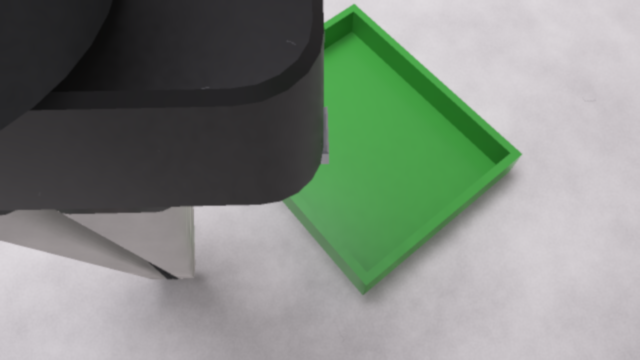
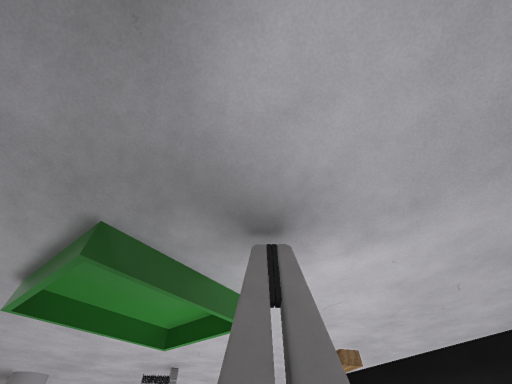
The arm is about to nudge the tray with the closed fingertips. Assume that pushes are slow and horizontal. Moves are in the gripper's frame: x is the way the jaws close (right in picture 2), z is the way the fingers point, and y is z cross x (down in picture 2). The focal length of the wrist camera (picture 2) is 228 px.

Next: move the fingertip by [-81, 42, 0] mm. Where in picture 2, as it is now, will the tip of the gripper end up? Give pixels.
[137, 287]

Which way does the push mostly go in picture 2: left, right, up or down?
left

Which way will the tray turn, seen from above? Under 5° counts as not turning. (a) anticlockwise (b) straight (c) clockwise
a
